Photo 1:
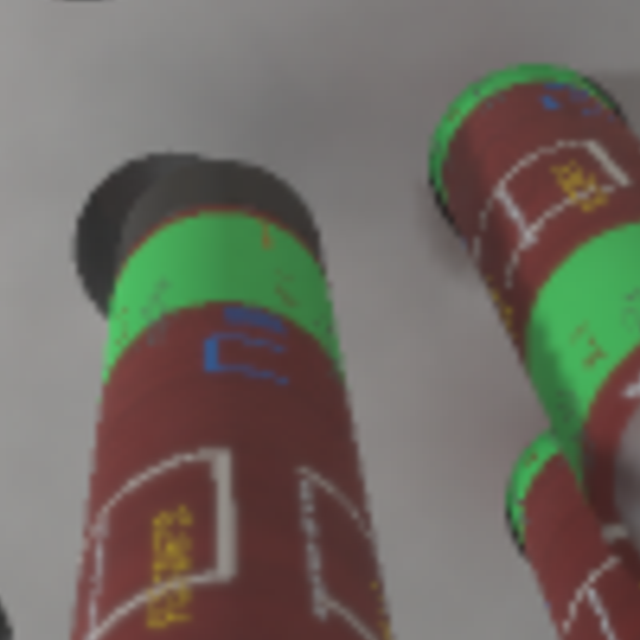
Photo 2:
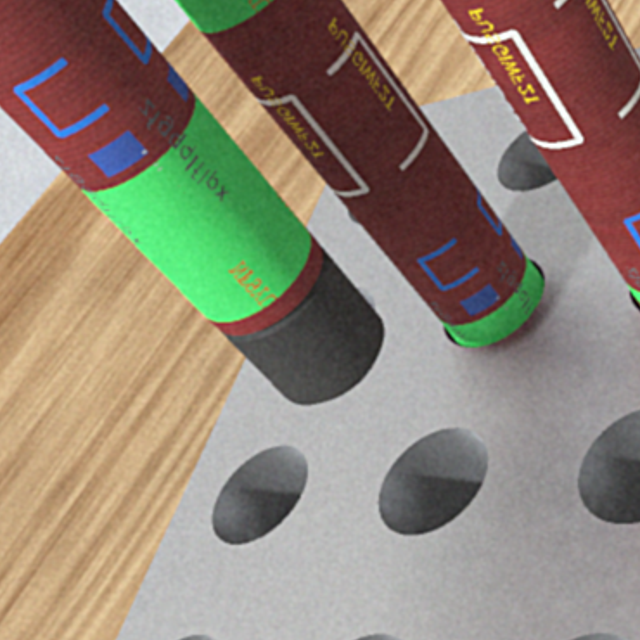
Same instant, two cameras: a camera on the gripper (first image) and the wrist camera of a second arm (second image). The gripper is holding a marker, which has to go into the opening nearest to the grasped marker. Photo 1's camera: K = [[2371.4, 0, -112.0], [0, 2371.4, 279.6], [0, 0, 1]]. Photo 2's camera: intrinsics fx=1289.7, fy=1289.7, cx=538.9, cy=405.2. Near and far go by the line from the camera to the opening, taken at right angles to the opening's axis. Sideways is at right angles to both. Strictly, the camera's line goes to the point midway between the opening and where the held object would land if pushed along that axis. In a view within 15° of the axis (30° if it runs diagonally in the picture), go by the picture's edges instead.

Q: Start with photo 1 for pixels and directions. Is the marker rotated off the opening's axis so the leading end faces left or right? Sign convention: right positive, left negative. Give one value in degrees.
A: 0
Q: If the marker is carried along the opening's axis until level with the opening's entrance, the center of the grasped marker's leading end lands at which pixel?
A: [217, 198]
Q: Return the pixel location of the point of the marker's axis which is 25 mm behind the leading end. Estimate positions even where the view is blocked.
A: [222, 364]
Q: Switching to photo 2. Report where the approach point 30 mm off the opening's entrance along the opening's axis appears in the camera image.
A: [282, 323]
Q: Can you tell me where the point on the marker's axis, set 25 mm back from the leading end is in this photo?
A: [199, 209]
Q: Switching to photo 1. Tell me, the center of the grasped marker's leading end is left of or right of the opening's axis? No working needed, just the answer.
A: right
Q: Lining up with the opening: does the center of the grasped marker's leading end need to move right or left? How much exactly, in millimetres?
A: 3.4 mm left
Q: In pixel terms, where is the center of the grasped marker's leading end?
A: [219, 253]
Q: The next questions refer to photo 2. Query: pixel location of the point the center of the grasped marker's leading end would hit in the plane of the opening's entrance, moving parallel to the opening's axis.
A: [422, 451]
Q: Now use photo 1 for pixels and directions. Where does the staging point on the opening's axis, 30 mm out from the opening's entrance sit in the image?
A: [166, 350]
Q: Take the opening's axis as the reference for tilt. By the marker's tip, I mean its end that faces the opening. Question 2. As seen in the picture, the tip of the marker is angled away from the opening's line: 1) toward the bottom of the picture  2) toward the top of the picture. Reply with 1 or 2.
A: 2
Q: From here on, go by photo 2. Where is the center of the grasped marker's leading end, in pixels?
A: [335, 359]
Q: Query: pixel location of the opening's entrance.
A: [432, 480]
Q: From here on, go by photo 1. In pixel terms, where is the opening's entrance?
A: [171, 248]
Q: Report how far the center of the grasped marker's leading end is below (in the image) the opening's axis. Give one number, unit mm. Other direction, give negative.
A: -4.1
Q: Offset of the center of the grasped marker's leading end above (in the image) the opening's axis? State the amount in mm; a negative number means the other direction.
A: 4.1
